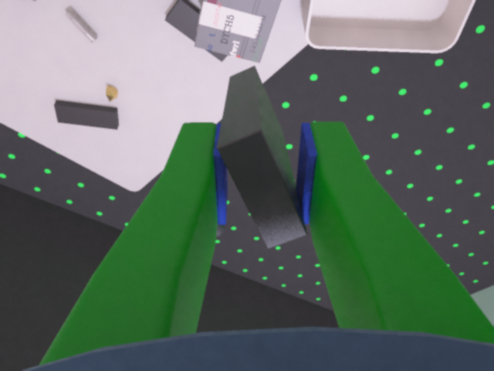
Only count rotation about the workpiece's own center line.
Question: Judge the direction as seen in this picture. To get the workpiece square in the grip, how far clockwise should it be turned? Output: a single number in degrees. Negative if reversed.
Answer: 23.4
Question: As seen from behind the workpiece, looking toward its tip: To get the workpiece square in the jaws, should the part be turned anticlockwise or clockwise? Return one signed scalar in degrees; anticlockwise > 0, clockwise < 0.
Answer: -23.4
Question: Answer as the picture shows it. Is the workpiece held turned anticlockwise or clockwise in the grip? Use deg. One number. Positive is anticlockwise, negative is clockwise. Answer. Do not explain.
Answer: 23.4
